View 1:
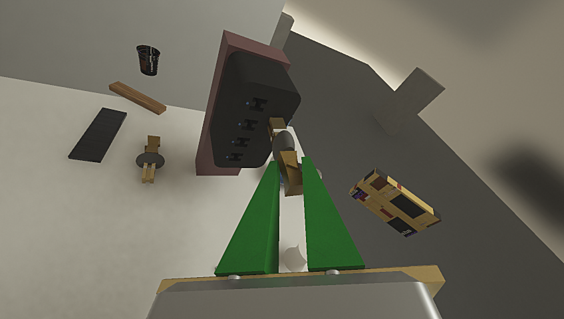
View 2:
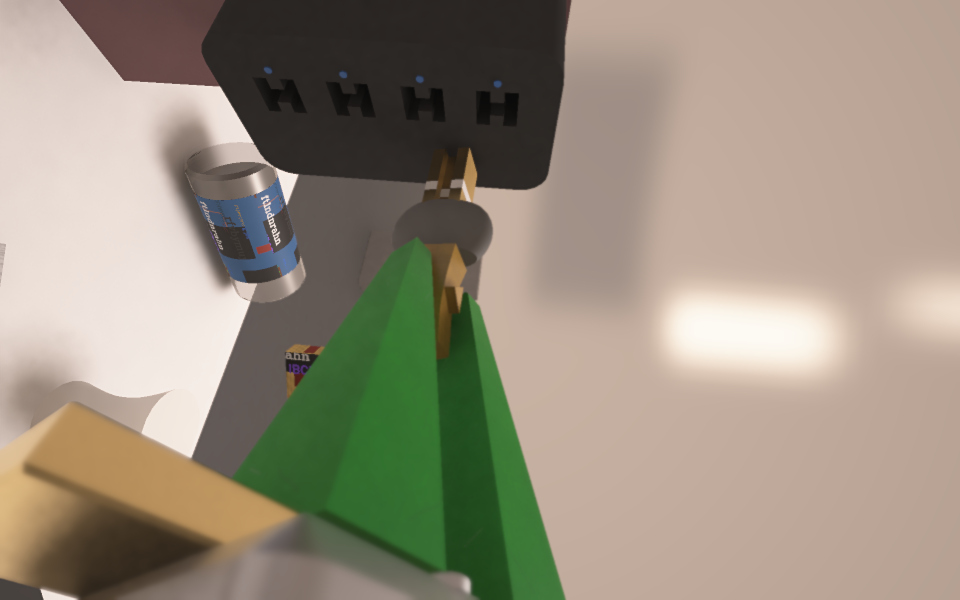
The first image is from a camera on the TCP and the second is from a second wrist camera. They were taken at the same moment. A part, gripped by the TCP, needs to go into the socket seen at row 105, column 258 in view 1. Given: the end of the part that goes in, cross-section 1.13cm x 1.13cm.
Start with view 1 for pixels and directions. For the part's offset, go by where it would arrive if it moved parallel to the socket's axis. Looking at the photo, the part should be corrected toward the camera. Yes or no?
Yes

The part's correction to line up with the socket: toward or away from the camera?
Toward

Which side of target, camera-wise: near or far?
Far.

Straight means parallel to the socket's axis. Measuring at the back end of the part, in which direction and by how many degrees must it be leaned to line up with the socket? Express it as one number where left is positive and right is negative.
-3°

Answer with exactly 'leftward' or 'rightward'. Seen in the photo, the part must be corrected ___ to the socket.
leftward

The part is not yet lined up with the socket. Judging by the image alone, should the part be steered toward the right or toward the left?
Toward the left

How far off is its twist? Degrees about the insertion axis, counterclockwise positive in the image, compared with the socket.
+12

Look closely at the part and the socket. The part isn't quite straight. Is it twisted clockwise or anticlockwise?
anticlockwise

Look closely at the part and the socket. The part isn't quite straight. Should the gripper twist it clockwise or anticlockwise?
clockwise

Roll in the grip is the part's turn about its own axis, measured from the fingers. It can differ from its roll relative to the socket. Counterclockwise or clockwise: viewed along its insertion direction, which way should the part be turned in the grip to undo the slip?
It should be turned counterclockwise in the grip.

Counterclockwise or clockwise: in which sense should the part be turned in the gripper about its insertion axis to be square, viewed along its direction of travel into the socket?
Counterclockwise
